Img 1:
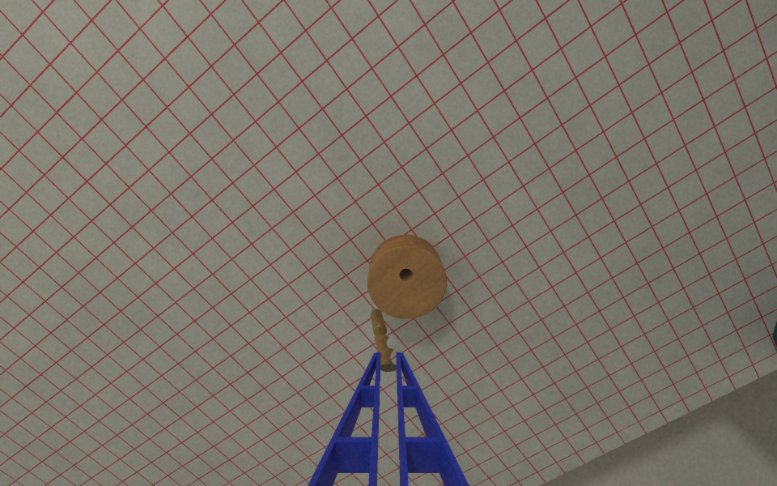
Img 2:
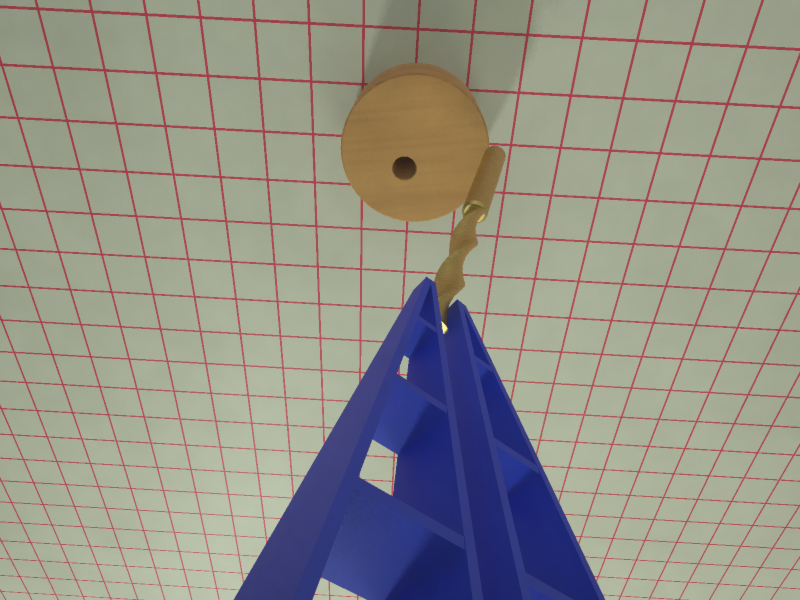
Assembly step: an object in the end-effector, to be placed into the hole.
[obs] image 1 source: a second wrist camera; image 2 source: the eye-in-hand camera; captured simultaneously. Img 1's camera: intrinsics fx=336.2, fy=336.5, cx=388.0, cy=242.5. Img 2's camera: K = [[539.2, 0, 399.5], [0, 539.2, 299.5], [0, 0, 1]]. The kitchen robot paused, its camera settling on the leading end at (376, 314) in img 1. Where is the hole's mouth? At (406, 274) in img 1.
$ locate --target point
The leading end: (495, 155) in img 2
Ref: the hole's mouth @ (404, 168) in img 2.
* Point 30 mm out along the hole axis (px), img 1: (408, 291)
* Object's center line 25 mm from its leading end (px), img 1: (378, 322)
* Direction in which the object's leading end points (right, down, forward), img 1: [-0.09, -0.03, 1.00]
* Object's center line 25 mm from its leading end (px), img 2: (485, 183)
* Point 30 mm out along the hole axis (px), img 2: (402, 191)
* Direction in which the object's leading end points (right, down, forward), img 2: [0.28, -0.61, 0.74]
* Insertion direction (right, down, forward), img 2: [0.03, -0.51, 0.86]
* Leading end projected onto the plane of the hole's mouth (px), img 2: (492, 149)
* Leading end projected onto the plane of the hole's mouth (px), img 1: (376, 308)

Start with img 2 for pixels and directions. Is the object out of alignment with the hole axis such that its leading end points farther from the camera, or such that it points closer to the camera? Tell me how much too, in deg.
6° closer

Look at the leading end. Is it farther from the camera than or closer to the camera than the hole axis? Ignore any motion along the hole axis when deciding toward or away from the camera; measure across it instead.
Closer

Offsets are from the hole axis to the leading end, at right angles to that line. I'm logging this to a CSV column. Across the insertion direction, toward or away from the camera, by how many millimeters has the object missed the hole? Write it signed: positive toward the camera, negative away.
1

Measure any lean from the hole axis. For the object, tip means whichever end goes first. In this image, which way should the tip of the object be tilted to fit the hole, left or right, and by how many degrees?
Left, 16 degrees

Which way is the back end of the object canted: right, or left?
It's canted left.

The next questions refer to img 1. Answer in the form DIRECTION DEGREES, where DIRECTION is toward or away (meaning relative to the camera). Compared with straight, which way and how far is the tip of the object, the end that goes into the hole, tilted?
away 16

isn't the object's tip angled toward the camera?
no
